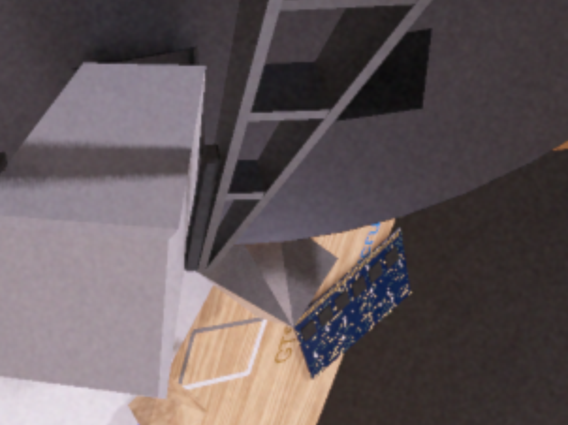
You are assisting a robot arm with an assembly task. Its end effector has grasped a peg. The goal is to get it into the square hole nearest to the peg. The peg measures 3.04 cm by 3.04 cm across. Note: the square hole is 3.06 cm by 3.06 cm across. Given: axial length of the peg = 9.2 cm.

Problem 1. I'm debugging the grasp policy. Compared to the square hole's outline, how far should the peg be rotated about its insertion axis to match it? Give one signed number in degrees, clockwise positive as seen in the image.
-9°
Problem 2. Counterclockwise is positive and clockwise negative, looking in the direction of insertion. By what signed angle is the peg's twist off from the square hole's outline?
-9°
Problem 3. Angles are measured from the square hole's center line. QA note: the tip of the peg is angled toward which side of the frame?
Right
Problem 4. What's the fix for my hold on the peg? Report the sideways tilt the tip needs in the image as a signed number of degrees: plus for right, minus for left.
-8°
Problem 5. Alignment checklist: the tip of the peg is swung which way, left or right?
right
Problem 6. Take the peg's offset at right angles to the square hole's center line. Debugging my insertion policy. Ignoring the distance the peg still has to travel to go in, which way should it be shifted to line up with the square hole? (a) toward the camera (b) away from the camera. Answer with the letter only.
b
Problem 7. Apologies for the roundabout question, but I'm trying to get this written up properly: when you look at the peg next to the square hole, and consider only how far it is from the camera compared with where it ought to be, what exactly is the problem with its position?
It's too close to the camera
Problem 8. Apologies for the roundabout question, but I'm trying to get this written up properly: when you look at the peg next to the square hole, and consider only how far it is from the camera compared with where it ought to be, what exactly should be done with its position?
Move it farther from the camera
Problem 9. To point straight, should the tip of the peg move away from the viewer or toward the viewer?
toward
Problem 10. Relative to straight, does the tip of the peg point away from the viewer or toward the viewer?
away
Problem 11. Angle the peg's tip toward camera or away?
toward
